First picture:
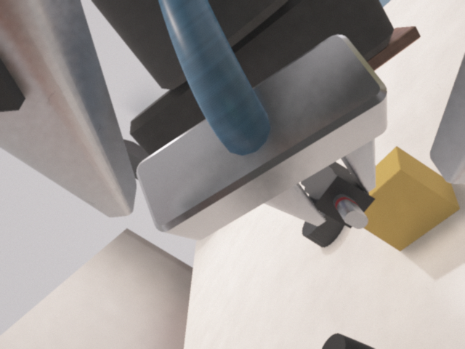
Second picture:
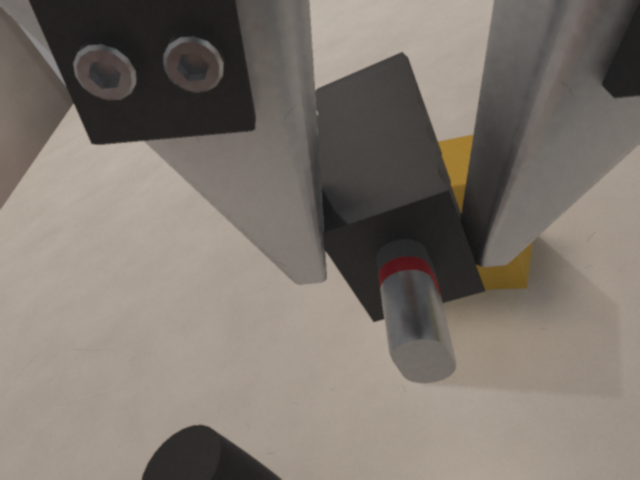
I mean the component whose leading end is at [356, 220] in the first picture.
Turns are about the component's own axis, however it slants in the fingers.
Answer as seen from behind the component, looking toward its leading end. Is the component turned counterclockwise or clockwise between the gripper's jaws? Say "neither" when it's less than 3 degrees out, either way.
Clockwise
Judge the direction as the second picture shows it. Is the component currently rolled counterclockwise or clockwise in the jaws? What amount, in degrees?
Counterclockwise, 22 degrees
